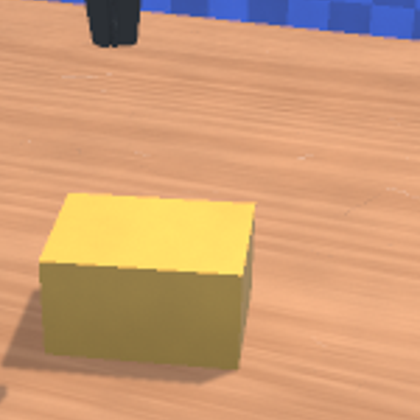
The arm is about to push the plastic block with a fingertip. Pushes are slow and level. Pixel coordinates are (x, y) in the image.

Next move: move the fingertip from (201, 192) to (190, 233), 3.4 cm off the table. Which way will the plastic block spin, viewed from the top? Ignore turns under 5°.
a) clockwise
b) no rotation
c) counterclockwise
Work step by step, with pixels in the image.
In the image, it goes mostly down.
The center of mass is at (150, 278). Projected to the push's height, it's at (150, 252).
The push's line passes right of the center of mass.
Pushing down, right of the center of mass, turns it clockwise.
Answer: a
